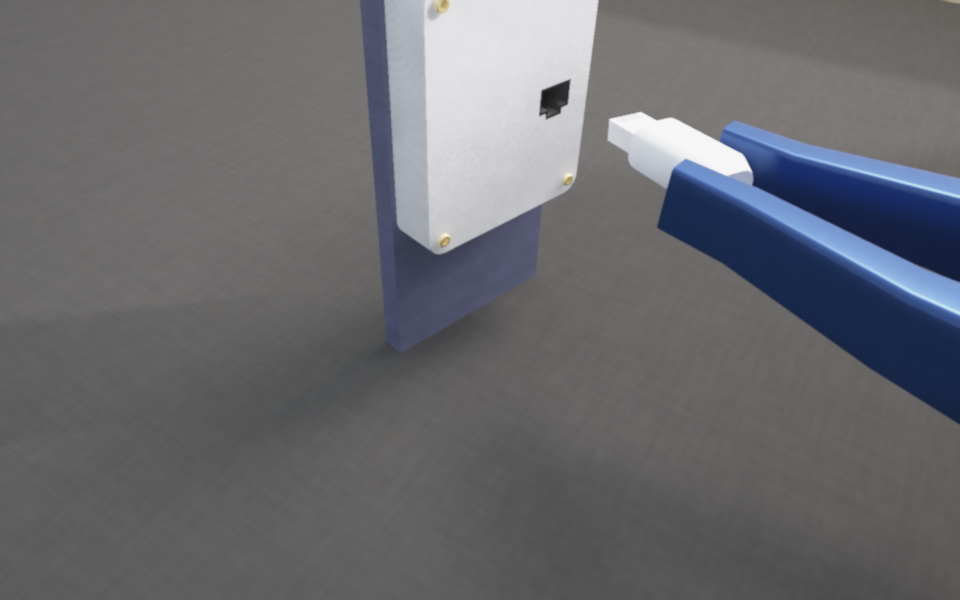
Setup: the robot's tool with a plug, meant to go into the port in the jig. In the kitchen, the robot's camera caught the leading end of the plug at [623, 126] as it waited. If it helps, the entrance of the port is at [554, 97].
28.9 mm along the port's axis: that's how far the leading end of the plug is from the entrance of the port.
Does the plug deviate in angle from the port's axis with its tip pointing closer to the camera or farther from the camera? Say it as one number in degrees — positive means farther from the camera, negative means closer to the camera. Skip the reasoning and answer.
+17
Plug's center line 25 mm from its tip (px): [675, 156]
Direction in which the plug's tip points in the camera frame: [-0.44, -0.52, 0.74]
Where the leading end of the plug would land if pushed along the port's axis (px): [555, 95]
